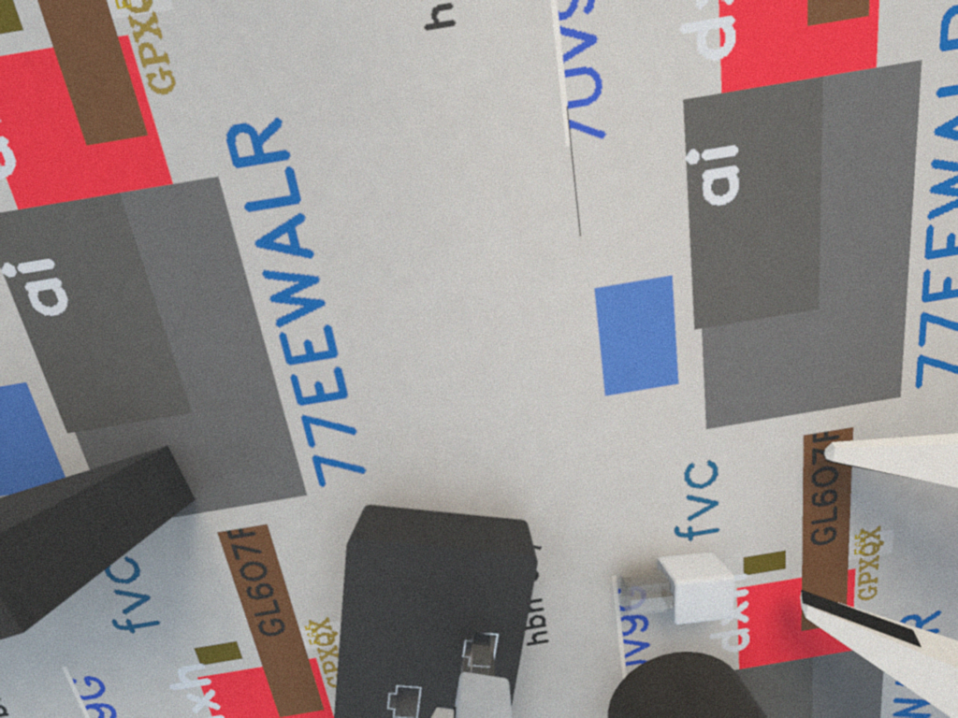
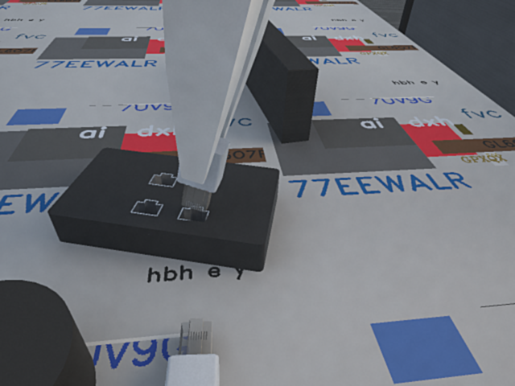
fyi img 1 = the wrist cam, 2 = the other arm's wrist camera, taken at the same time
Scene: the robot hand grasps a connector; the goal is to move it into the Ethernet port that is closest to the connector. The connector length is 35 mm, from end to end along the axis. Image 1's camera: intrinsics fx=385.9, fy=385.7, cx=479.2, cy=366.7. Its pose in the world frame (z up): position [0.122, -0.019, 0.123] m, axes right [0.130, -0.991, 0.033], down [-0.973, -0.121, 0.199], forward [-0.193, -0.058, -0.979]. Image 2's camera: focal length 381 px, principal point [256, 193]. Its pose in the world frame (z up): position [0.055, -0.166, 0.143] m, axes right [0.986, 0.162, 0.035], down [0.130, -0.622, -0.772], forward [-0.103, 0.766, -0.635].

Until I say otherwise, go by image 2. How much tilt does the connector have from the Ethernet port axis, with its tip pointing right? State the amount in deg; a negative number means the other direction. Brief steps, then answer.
Tip at [195, 205]
10 mm back along its center line: [198, 188]
If it were straight, that would be at [193, 188]
The difference has a component of 4.5 px right
At about 2.24 px/mm, that's 4.5 / 2.24 = 2.0 mm
Its rear end leans asin(2.0 / 10) = 12° that way, so its tip points left
Answer: -12
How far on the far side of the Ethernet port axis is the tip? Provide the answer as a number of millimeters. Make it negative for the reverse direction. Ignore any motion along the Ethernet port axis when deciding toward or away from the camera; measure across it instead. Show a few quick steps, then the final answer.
Image 2: tip at [195, 205], Ethernet port at [193, 215]
Image 1: tip at [480, 663], Ethernet port at [483, 649]
Let g be the gap along the axis, d the offset away from image 2's camera, and s the offset to the right in image 2
s ≈ 1.3 mm
In image 2 it looks 4.6 mm out along the axis: 0.74 g + 0.67 d = 4.6
In image 1 it looks -1.1 mm across the axis (right is positive): -0.98 d - 0.18 s = -1.1
Solving: g = 5.4 mm, d = 0.9 mm
Answer: 0.9
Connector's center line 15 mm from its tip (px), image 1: [480, 705]
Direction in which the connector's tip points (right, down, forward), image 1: [0.00, 0.00, 1.00]
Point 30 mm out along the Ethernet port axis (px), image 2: [188, 163]
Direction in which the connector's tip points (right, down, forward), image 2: [-0.23, 0.77, 0.60]
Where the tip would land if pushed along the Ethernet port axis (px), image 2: [196, 213]
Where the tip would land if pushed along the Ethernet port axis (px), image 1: [479, 647]
